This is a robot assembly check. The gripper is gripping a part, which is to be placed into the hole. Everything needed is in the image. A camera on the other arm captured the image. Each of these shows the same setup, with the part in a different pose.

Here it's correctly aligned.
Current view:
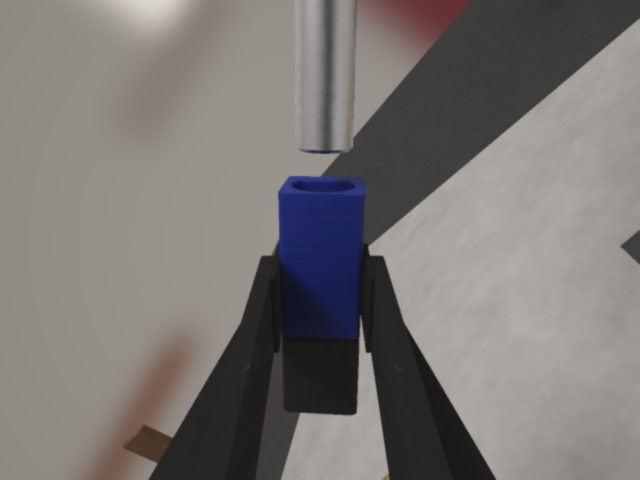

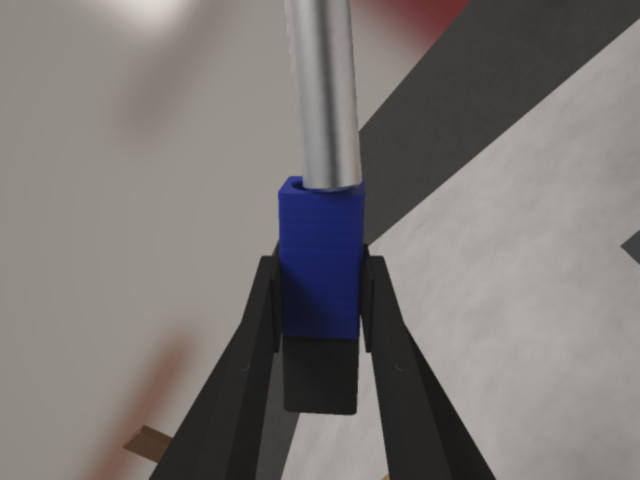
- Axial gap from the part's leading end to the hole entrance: 1.0 mm

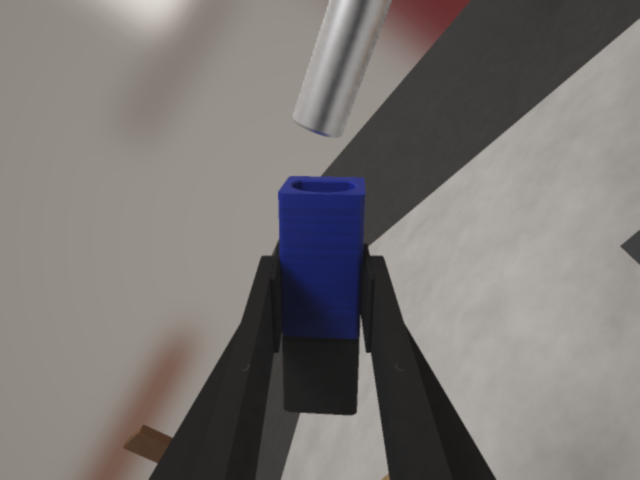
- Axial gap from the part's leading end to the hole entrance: 14.1 mm

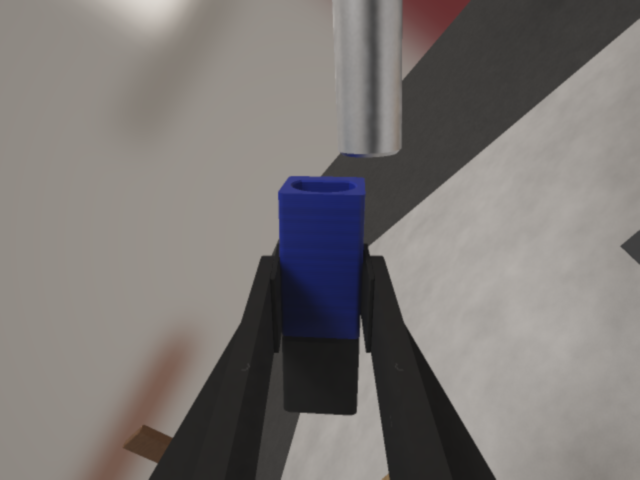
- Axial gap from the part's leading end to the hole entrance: 10.9 mm

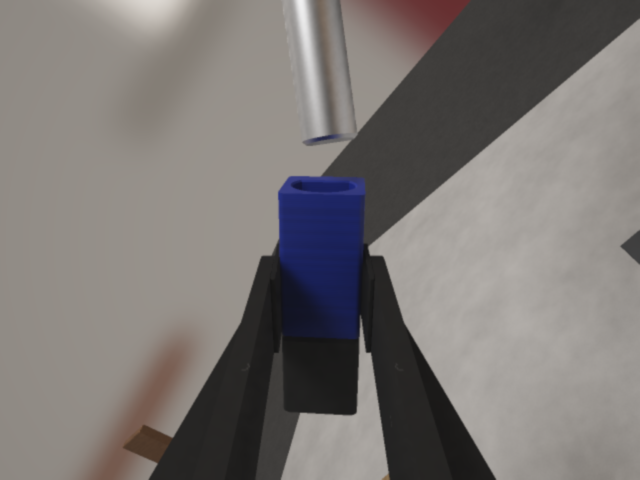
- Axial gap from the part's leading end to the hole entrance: 11.6 mm

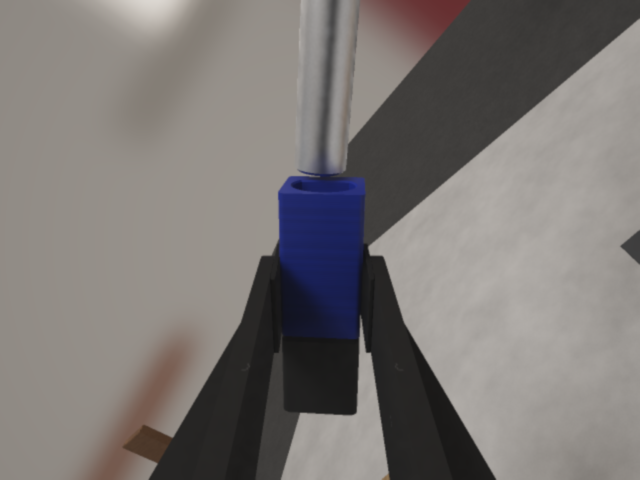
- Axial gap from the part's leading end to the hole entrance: 1.9 mm

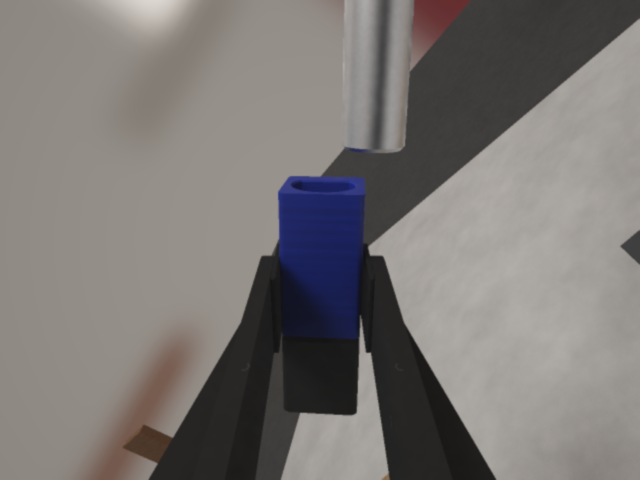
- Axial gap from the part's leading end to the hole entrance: 11.7 mm

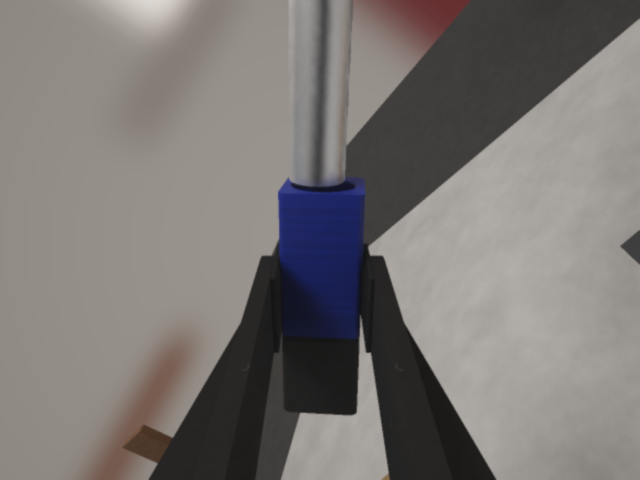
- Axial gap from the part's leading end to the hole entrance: 0.7 mm
